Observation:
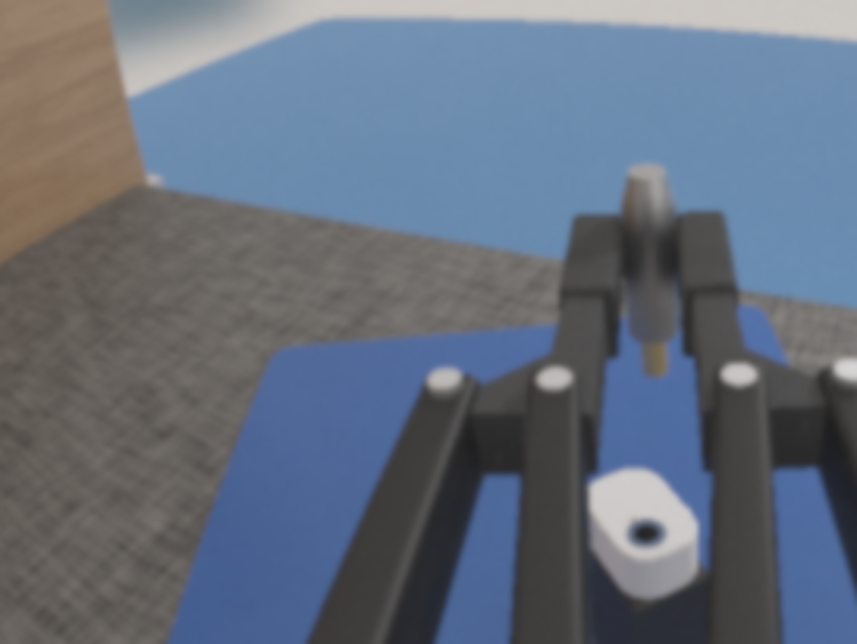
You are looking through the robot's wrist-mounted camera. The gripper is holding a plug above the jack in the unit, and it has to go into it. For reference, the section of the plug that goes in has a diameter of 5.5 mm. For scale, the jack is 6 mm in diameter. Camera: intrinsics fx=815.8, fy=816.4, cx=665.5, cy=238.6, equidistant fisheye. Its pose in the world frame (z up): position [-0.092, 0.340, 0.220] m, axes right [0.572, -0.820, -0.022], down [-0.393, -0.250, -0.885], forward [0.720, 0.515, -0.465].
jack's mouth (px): (646, 533)
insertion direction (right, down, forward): [0.02, 0.89, 0.46]
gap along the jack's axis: 41.6 mm
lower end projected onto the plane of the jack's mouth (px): (660, 509)

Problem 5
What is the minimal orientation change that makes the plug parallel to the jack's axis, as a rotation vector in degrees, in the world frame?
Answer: [0, 0, 0]

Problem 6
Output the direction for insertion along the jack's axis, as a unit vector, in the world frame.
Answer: [0.00, 0.00, -1.00]

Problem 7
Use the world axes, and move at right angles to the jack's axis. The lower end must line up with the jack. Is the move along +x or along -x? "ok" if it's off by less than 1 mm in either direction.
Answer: -x

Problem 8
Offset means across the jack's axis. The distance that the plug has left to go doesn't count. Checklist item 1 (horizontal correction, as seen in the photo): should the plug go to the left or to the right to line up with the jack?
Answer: Left

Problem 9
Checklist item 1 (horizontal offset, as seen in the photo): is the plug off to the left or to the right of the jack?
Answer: Right

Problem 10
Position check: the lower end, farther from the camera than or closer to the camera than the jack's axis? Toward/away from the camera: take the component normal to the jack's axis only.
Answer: farther

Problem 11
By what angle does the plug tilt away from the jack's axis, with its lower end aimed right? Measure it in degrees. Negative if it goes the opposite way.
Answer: 0

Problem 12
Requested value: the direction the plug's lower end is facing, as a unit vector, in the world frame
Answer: [0.00, 0.00, -1.00]
